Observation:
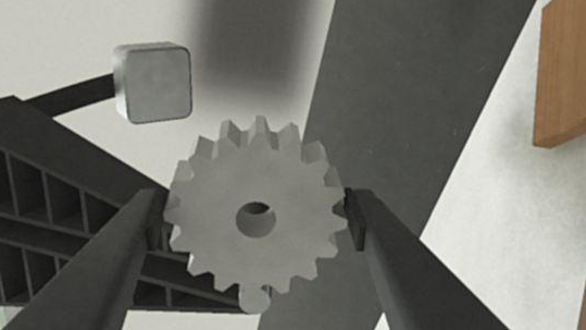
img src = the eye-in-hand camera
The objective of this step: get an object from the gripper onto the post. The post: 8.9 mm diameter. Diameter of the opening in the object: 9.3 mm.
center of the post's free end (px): (254, 301)
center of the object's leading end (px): (255, 197)
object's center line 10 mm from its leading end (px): (255, 215)
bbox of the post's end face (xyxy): [239, 288, 270, 314]
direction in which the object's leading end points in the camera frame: [0.00, -0.43, 0.90]
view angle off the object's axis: 25°
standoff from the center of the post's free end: 10.9 mm
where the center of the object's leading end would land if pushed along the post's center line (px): (255, 181)
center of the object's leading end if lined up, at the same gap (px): (254, 323)
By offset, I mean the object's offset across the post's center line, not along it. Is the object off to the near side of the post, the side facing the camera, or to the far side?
near
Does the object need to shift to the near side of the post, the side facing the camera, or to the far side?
far
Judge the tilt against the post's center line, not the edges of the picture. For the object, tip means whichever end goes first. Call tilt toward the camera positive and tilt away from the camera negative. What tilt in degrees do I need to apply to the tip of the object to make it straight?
-2°
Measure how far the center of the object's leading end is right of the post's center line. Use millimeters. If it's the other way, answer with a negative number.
+0.4
